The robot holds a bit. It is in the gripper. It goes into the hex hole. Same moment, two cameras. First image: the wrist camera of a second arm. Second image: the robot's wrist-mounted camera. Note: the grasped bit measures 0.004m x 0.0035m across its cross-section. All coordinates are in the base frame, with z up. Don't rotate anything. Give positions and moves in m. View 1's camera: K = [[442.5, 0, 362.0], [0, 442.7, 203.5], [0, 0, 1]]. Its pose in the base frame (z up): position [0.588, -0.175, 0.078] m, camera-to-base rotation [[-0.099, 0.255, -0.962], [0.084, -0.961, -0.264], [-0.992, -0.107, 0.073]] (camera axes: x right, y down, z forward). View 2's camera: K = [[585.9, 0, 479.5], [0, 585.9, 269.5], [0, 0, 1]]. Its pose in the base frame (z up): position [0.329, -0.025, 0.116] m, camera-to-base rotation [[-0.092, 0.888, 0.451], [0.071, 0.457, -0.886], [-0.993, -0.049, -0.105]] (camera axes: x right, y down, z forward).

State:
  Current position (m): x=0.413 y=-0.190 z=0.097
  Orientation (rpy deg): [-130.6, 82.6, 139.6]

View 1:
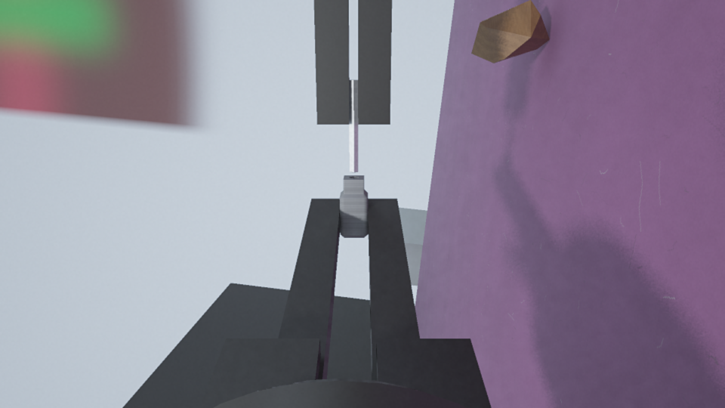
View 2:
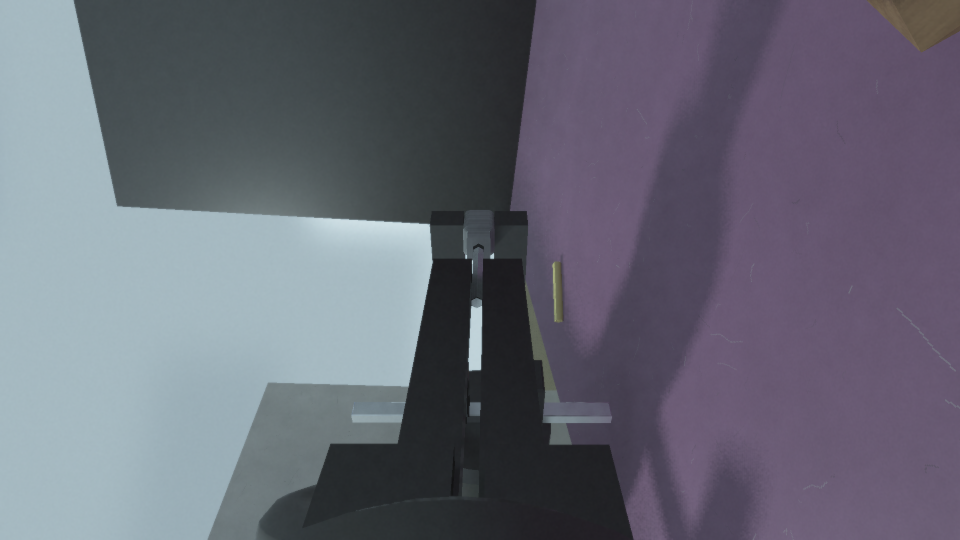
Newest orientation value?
[-130.6, 82.6, 139.6]
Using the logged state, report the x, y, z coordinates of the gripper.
x=0.413 y=-0.190 z=0.097
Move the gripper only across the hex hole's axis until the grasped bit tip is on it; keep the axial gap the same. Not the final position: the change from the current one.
x=0.000 y=0.000 z=0.000
